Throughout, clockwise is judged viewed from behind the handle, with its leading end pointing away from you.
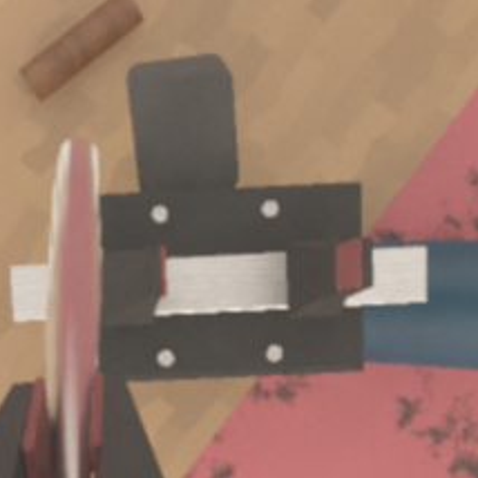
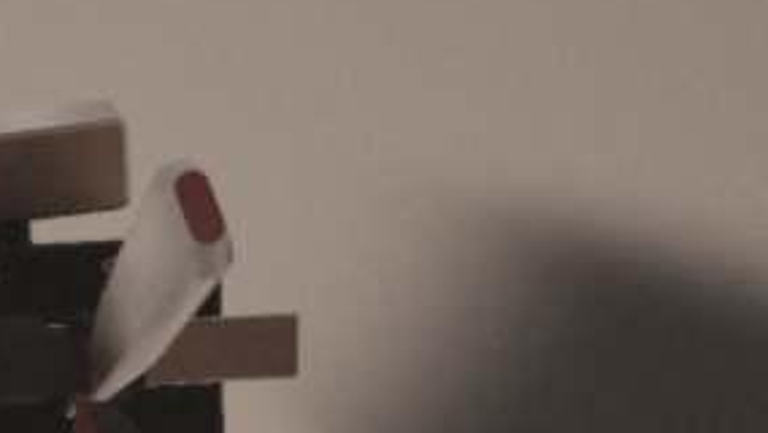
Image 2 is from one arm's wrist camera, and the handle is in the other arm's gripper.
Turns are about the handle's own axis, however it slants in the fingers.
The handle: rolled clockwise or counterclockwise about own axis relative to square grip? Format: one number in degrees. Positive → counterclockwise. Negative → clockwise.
-16
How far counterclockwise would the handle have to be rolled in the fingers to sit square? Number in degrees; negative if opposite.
16
